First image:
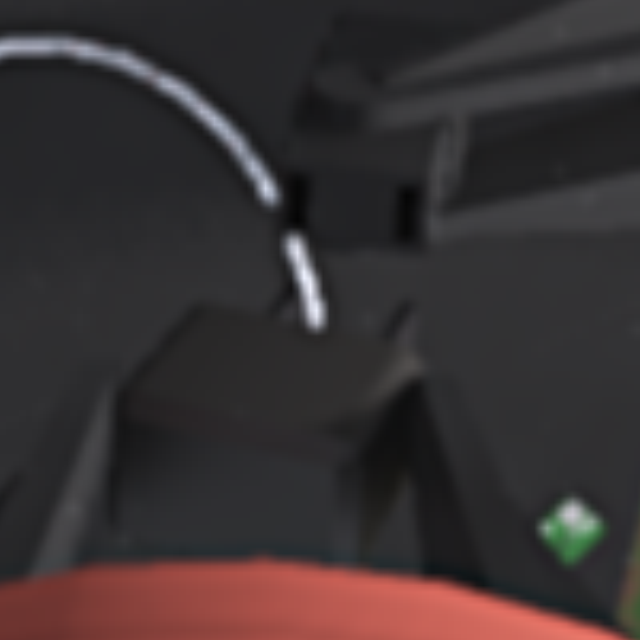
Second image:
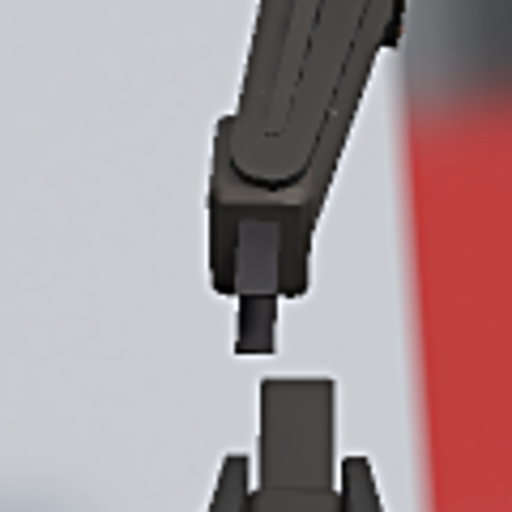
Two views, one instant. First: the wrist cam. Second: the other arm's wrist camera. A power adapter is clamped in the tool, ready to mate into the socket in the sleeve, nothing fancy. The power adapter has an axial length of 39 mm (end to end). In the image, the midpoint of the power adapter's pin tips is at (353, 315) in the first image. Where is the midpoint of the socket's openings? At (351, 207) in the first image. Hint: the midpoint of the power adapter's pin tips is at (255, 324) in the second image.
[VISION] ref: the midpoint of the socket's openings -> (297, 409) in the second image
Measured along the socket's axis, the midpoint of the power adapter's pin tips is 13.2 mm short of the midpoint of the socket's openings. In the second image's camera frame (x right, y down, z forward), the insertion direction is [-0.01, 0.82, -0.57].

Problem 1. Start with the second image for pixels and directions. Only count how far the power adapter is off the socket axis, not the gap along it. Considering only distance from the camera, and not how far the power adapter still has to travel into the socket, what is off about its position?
It is too close to the camera
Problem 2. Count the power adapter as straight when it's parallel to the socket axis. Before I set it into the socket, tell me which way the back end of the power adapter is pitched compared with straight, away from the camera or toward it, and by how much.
Away from the camera by 9.3°
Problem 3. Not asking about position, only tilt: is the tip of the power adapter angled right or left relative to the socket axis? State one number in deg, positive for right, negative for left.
-0.4
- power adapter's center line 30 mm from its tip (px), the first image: (256, 454)
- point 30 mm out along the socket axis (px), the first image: (306, 331)
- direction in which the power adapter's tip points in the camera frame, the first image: [0.35, -0.35, 0.87]
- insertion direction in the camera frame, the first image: [0.20, -0.38, 0.91]
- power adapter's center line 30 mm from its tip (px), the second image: (262, 198)
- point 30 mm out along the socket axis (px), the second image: (300, 250)
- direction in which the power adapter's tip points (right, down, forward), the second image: [-0.01, 0.72, -0.70]
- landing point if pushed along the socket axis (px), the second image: (251, 399)
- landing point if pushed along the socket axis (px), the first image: (369, 262)
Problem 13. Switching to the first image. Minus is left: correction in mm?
-4.1 mm
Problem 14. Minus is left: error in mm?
4.1 mm
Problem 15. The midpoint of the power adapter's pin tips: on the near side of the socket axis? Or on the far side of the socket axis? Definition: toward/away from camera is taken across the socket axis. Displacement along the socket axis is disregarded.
far side
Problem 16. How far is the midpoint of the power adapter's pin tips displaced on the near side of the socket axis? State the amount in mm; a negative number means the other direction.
-6.0
